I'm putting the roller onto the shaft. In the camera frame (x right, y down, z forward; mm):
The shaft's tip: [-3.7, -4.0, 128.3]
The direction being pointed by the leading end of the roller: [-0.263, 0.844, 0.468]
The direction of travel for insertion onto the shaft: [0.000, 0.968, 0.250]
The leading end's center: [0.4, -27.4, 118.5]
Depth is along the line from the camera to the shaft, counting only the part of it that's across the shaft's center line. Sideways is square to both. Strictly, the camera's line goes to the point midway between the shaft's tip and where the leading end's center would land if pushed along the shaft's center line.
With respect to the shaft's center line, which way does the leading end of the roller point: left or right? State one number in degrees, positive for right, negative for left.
-15

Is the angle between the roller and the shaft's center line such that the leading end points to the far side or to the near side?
Far side

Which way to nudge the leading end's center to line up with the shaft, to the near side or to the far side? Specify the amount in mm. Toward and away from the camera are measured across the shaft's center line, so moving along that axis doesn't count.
4 mm to the far side

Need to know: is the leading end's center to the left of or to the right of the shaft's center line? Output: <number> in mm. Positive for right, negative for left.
4
